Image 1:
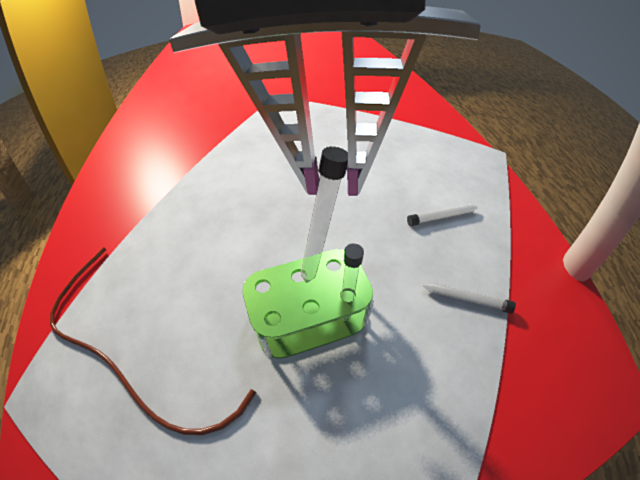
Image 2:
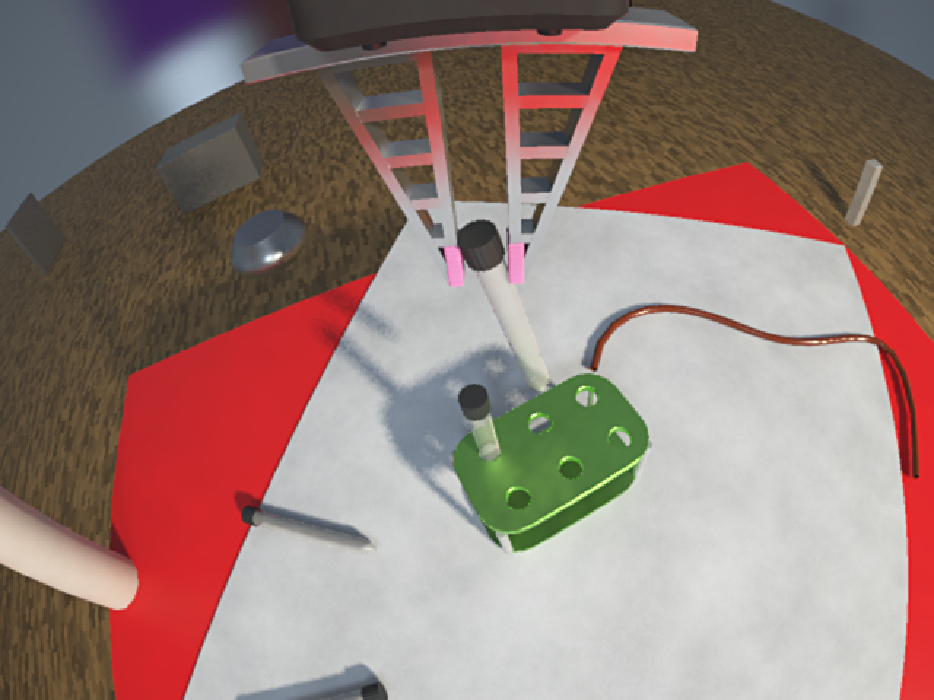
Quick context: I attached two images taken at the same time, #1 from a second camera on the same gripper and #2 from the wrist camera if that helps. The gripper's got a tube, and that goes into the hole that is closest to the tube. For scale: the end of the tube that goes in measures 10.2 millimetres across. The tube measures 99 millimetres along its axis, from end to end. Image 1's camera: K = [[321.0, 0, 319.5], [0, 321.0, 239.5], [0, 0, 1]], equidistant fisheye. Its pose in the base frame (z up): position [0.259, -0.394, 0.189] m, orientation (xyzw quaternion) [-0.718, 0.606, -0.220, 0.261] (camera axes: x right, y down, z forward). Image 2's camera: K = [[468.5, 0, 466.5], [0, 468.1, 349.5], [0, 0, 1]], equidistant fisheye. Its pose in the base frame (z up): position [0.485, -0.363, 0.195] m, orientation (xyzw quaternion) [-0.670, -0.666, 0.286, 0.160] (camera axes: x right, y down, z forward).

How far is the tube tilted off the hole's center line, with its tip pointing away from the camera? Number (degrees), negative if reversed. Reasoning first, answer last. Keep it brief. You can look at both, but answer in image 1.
If it were straight, the tube would be seen about 33° from end-on
It's seen about 35° from end-on
Its top leans 35 - 33 = 2° away from the camera, so its tip points toward the camera
So: -2
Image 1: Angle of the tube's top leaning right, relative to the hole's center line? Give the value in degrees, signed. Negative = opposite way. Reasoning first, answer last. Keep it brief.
Tip at x=306, y=281
50 mm back along its center line: x=318, y=229
If it were straight, that would be at x=303, y=231
The difference has a component of 15.1 px right
At about 1.85 px/mm, that's 15.1 / 1.85 = 8.2 mm
Its top leans asin(8.2 / 50) = 9° that way, so its tip points left
So: 9
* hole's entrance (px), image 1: x=311, y=306
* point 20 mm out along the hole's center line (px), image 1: x=310, y=293
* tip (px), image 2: x=541, y=388
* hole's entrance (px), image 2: x=540, y=423
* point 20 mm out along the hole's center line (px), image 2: x=538, y=404
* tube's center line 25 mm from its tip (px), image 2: x=530, y=360
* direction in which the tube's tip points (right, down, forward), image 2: [0.32, 0.53, 0.79]
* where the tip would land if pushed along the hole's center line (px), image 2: x=544, y=423
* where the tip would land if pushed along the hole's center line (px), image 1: x=308, y=306
